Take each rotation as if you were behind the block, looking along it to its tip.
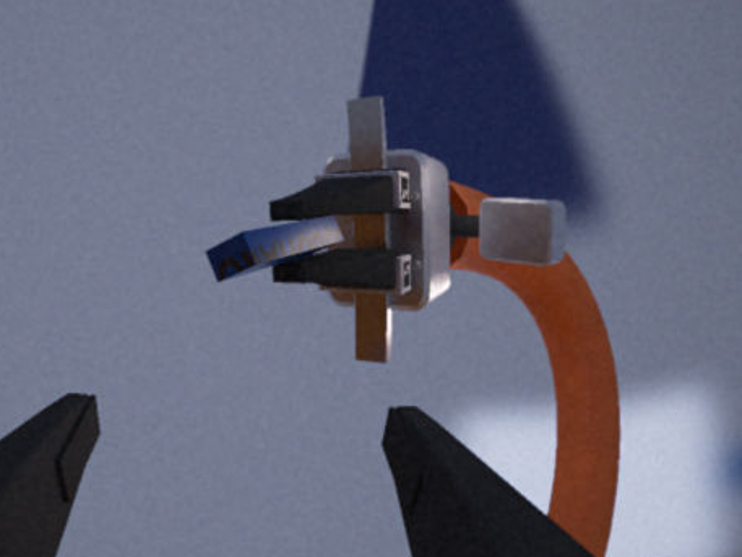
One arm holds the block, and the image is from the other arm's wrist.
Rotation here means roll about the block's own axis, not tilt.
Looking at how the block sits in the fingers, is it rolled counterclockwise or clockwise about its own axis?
Clockwise
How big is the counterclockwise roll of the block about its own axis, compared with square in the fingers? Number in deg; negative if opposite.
-21
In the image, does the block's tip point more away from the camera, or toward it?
Toward
